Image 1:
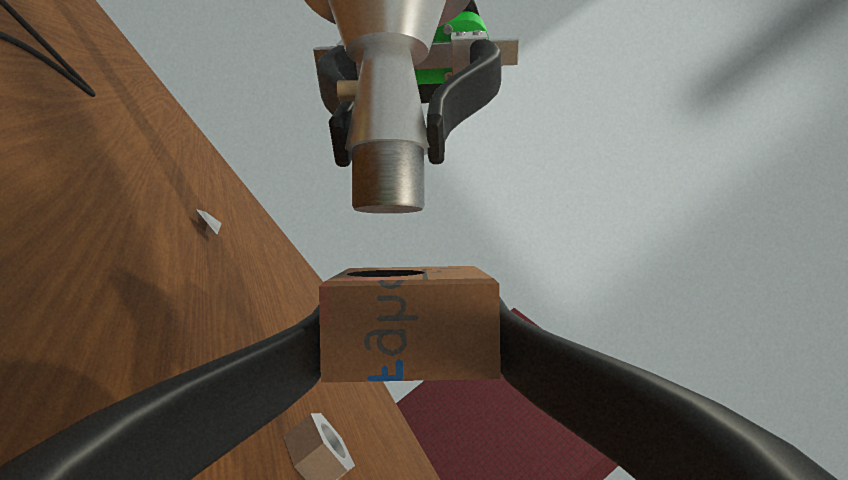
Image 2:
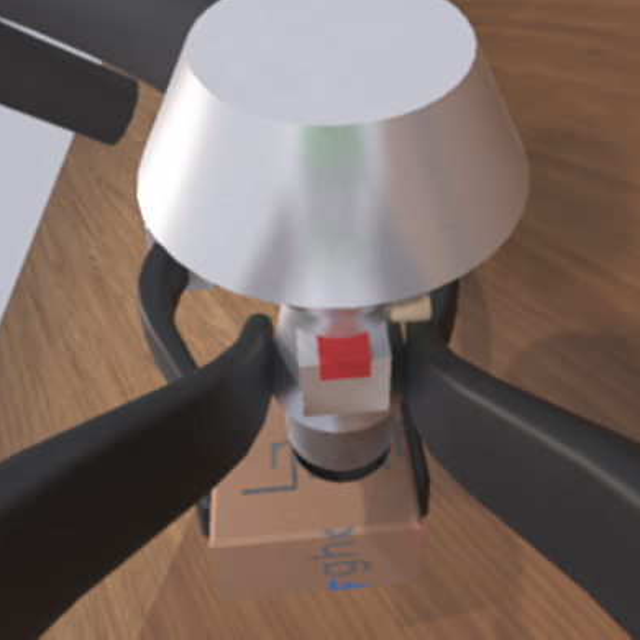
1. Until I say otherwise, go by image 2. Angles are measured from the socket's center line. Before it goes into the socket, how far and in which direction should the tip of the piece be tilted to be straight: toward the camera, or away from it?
5° toward the camera
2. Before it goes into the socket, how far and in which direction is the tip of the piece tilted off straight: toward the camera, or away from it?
5° away from the camera
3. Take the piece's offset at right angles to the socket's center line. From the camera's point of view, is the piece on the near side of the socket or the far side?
The near side.
